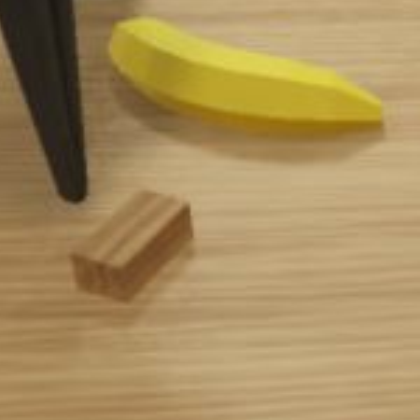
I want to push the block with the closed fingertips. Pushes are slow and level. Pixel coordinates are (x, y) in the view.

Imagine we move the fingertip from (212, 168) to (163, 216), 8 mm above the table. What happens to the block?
It slides along with almost no turn.
